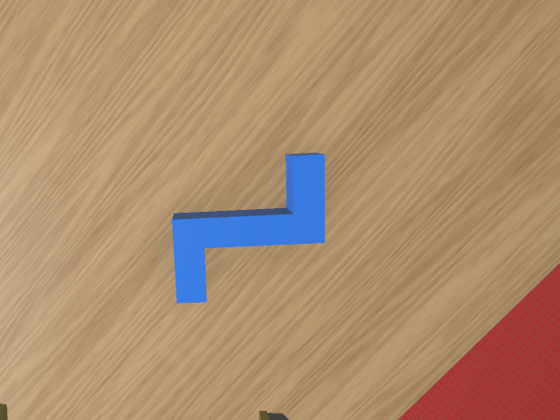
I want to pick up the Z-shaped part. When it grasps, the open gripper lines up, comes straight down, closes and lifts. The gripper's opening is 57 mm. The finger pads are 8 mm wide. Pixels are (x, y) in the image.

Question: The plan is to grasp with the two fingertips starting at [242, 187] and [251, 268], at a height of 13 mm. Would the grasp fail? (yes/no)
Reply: no
